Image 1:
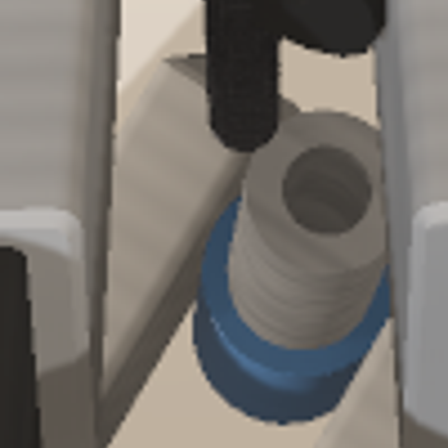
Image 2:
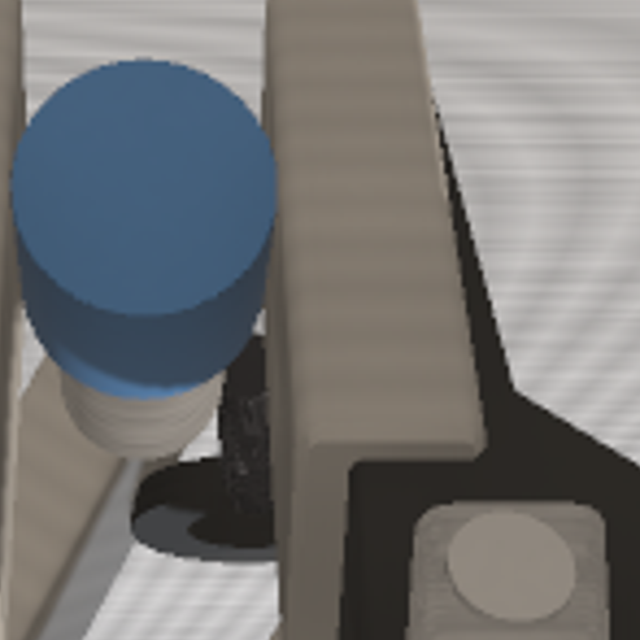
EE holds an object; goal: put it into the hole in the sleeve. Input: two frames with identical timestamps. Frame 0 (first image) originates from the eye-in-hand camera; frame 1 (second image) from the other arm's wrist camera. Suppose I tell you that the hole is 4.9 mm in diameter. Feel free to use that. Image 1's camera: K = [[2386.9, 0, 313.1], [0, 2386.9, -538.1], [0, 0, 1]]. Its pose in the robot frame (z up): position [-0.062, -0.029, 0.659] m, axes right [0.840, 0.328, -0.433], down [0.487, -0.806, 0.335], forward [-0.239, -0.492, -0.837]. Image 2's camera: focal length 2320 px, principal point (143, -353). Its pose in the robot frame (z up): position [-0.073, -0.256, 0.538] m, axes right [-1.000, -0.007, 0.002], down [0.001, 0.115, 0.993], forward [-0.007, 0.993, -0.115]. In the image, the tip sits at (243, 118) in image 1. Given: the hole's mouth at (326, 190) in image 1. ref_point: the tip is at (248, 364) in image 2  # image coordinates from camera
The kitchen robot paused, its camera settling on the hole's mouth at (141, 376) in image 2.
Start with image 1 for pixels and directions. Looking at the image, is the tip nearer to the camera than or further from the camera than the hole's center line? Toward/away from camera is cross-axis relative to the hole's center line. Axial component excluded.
Further
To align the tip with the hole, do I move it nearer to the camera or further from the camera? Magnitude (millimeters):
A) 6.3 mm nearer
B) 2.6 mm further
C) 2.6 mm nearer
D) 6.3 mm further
C
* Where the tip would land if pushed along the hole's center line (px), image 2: (249, 363)
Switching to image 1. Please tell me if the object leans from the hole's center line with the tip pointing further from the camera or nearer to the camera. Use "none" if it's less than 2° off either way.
none
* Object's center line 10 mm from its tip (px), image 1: (243, 54)
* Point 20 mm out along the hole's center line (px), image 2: (140, 473)
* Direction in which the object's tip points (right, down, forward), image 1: [-0.02, 0.56, 0.83]
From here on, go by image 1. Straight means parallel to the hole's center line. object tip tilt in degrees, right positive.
4
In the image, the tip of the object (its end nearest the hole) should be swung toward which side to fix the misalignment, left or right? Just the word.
left
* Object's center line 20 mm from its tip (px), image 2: (253, 476)
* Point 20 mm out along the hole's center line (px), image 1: (366, 60)
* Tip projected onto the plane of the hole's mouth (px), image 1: (243, 120)
